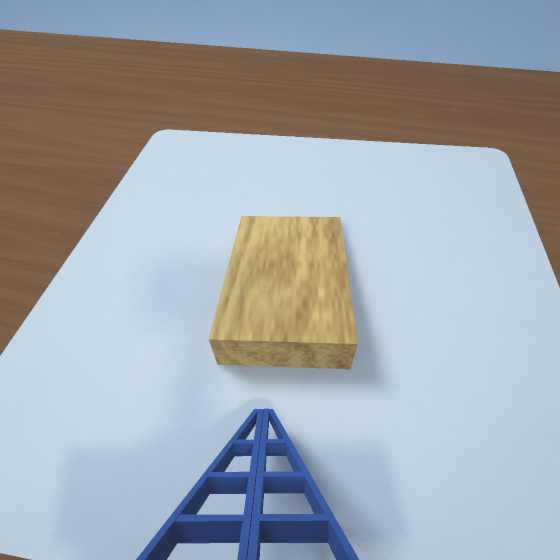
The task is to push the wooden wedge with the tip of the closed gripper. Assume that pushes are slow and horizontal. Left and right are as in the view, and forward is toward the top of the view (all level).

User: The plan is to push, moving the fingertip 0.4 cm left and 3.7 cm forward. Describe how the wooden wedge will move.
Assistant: It slides, and turns clockwise by about 5° (seen from above).

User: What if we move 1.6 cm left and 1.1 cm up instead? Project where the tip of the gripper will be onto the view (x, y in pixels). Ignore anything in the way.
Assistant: (216, 402)

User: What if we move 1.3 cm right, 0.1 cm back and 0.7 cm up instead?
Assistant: (298, 409)

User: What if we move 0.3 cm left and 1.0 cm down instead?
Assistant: (257, 422)

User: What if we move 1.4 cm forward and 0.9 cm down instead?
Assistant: (266, 386)

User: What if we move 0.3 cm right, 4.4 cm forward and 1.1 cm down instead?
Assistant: (273, 327)

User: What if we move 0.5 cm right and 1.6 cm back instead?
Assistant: (278, 460)
